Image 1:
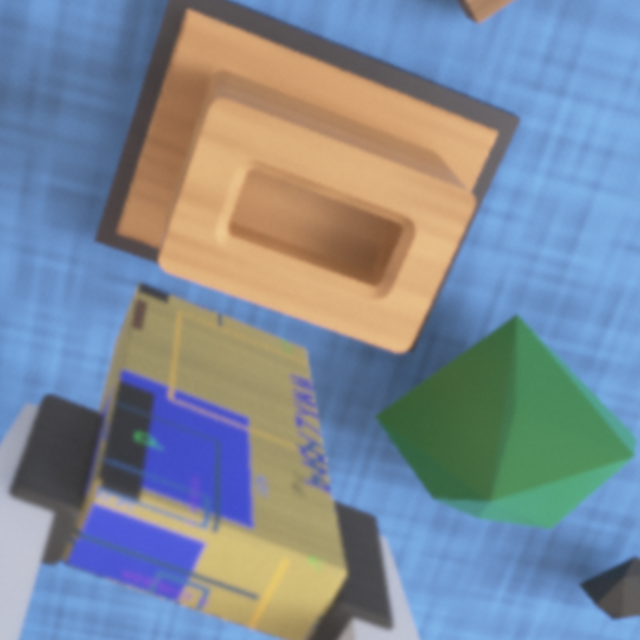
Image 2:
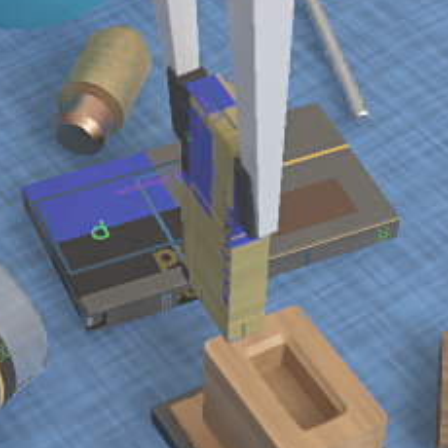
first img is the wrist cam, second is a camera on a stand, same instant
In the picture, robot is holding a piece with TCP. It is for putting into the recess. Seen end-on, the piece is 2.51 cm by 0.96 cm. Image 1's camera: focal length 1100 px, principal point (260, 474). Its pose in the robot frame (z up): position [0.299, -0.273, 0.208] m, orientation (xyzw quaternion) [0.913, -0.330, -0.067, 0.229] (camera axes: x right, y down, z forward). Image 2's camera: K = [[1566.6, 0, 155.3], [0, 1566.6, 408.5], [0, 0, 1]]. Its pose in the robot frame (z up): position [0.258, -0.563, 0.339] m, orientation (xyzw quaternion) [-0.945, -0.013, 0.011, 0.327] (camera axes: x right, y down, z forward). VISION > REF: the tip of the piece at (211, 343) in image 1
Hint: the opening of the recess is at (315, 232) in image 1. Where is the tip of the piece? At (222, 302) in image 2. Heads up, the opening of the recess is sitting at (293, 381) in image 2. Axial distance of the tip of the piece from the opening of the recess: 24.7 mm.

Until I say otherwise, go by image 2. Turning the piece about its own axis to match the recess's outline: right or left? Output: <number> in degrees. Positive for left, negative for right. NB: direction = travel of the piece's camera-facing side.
-3
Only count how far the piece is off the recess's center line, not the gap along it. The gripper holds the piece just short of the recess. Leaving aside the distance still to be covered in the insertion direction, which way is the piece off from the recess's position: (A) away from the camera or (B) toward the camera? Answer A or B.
A
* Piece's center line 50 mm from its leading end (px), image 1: (206, 523)
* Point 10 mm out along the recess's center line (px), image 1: (320, 250)
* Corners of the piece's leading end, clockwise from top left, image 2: (184, 274), (215, 263), (261, 331), (228, 343)
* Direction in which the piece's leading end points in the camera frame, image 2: [0.01, 0.62, 0.79]
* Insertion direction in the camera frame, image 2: [0.01, 0.62, 0.79]
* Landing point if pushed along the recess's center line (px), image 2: (220, 369)
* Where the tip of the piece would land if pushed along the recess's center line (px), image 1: (213, 288)
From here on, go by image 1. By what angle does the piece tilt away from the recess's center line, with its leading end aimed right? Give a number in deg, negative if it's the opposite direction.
0
